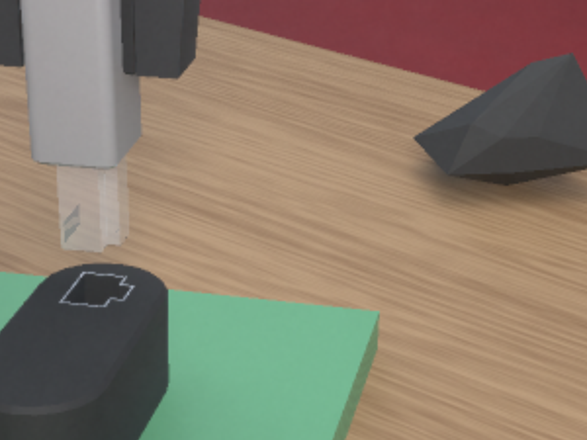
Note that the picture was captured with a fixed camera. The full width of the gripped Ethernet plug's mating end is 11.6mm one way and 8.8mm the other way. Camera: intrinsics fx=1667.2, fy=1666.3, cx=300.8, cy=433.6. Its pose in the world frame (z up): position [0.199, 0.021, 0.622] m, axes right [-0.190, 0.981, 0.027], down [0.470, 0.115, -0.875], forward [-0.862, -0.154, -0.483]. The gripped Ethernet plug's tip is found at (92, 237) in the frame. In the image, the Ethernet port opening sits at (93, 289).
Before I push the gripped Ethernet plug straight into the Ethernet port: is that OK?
Yes. It's lined up and straight, so guide it straight in.

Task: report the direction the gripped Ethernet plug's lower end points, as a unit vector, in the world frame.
[-0.02, 0.01, -1.00]

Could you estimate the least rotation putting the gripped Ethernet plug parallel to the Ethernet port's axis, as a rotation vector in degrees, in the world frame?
[-1, -1, 0]

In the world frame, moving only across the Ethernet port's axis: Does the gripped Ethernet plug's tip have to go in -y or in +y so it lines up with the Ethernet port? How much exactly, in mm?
0.0 mm
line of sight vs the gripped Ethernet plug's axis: 66.9°
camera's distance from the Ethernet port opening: 27.7 cm
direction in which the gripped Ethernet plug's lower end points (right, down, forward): [-0.01, 0.87, 0.50]
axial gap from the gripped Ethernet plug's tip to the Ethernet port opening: 9.1 mm
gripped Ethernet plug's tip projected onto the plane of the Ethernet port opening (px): (94, 289)
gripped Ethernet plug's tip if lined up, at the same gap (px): (92, 238)
